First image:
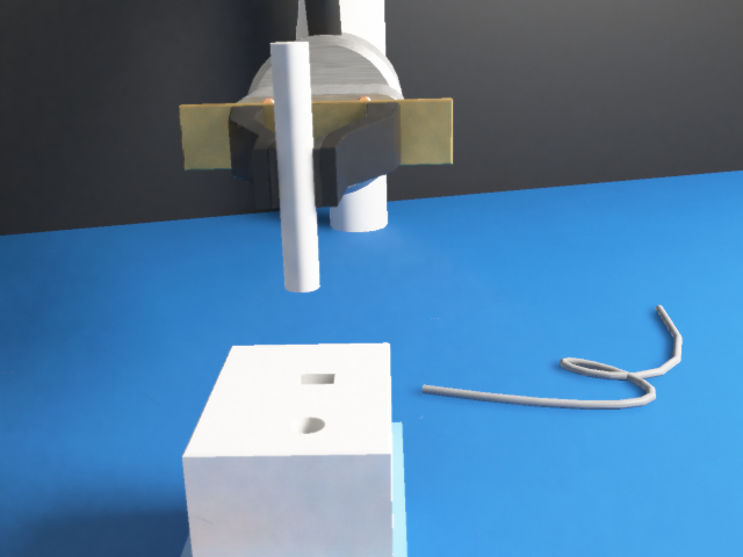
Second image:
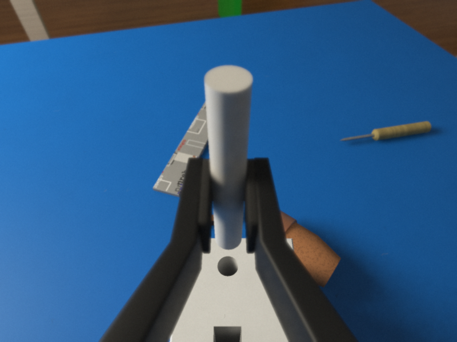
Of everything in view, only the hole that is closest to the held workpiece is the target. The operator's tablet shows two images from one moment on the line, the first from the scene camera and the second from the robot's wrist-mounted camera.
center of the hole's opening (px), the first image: (308, 425)
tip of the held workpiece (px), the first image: (302, 286)
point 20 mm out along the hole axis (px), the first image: (304, 361)
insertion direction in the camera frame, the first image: [0.02, 0.96, 0.29]
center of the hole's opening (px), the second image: (227, 266)
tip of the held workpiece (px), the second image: (228, 237)
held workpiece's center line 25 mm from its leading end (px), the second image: (228, 197)
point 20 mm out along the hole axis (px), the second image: (227, 246)
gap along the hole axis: 40.0 mm
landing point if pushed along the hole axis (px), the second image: (228, 279)
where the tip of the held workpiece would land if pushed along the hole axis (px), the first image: (309, 414)

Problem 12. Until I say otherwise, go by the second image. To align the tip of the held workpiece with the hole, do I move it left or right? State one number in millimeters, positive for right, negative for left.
-0.3

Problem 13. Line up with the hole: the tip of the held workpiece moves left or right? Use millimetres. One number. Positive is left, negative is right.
0.3

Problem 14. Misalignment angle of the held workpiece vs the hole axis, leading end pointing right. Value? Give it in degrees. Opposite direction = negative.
0

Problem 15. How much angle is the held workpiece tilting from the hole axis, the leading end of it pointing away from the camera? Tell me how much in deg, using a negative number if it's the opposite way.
0

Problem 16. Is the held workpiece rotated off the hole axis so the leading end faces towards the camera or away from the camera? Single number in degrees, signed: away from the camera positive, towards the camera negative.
0

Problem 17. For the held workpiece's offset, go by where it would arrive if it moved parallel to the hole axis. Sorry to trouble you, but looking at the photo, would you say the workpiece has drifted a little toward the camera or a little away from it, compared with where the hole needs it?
toward
